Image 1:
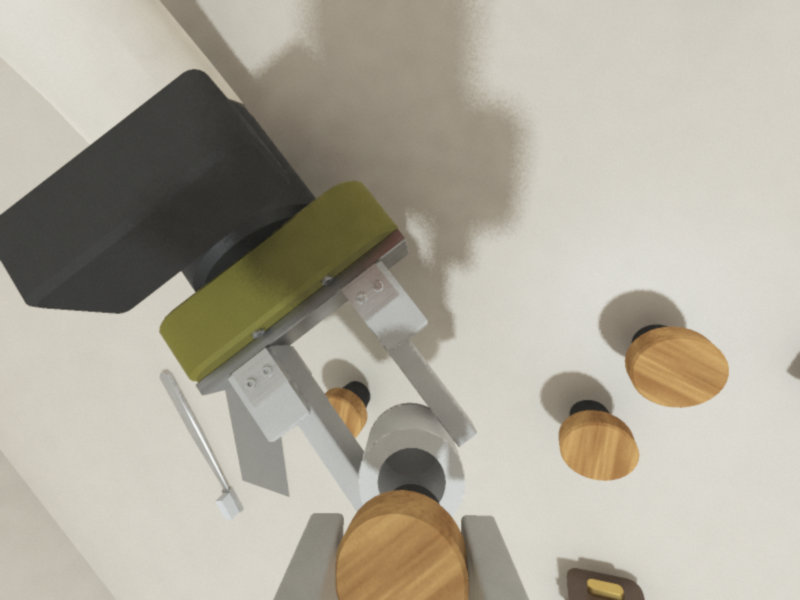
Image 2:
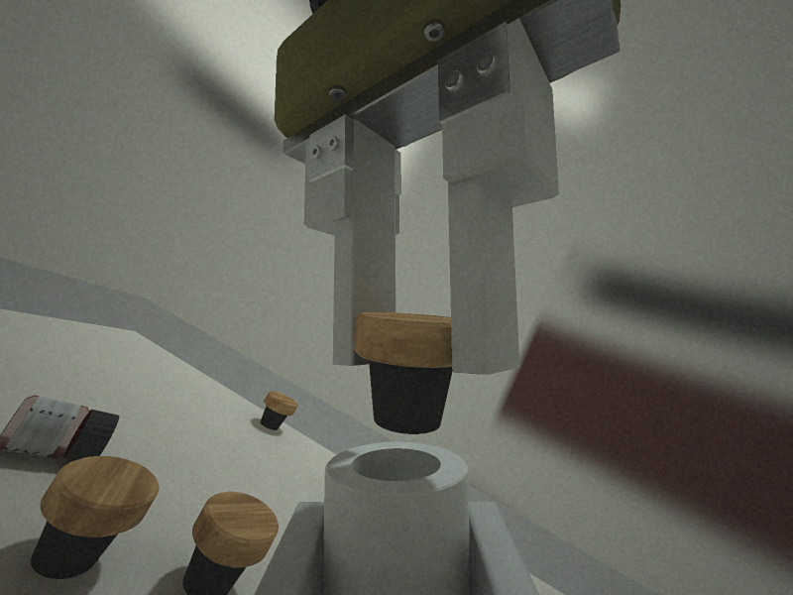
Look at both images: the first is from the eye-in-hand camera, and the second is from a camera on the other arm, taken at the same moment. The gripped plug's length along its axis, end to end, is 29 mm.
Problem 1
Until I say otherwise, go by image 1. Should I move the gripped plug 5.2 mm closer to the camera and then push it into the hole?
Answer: No. Swing the gripped plug's tail end 8° right and 4° farther from the camera, pivoting on its leading end. Then make that move, and guide it straight in.
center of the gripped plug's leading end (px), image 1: (412, 514)
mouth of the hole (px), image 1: (411, 482)
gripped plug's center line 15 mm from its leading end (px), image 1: (406, 544)
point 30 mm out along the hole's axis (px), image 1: (414, 541)
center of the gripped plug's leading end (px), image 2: (407, 420)
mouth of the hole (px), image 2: (396, 462)
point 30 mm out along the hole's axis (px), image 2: (395, 347)
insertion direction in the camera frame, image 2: [0.01, 0.99, -0.11]
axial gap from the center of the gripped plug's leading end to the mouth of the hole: 9.8 mm
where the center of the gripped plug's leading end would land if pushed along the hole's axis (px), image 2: (407, 457)
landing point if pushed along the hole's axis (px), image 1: (411, 497)

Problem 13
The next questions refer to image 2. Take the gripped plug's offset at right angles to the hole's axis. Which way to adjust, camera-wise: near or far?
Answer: Near.

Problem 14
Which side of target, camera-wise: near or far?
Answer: Far.
